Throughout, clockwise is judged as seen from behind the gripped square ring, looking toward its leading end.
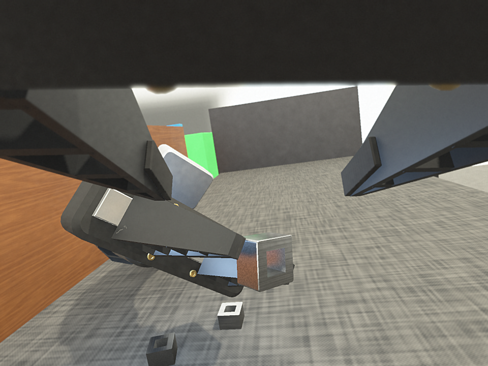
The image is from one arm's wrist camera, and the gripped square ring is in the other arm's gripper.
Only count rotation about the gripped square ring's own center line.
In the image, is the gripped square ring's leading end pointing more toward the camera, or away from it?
Toward
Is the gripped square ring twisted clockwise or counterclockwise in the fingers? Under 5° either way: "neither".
Clockwise
